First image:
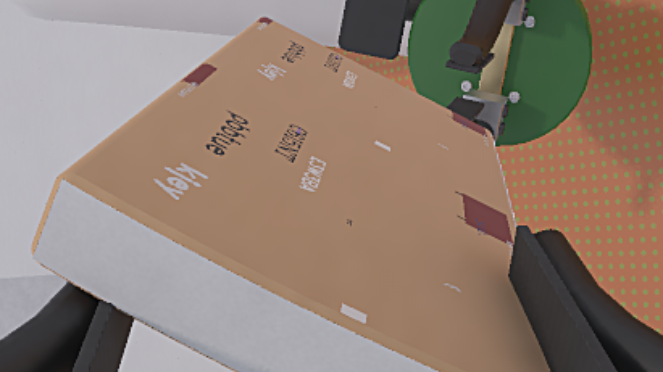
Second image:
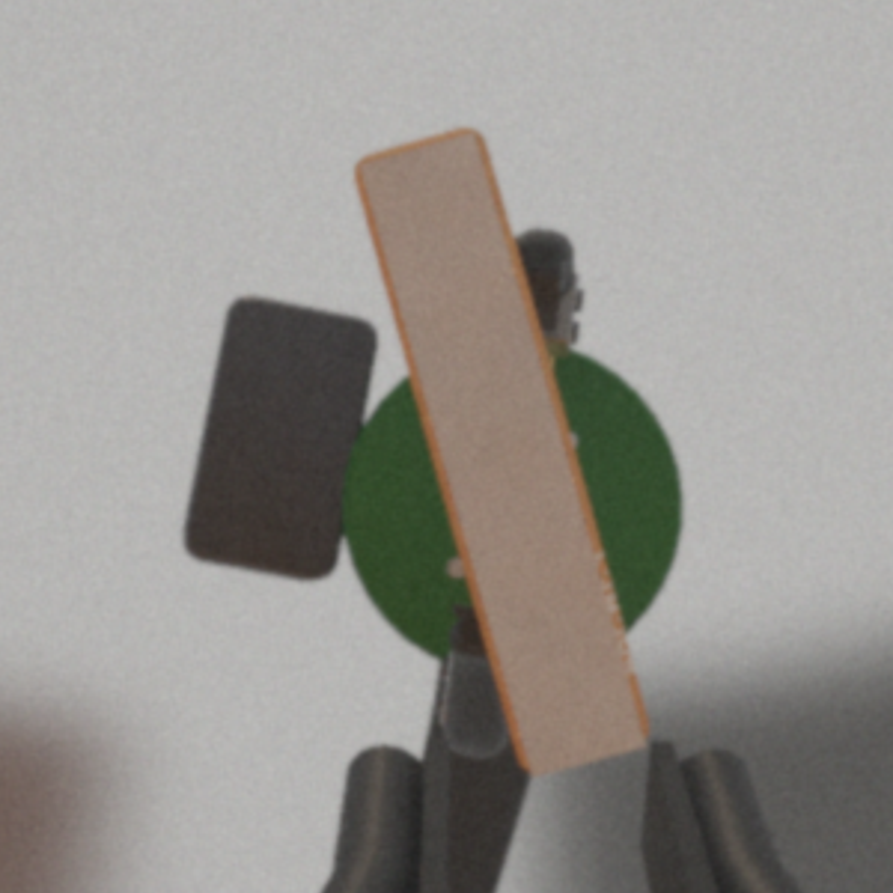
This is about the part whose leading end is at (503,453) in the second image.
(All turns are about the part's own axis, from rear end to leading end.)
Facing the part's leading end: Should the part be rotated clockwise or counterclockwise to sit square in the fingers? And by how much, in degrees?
clockwise, 24 deg
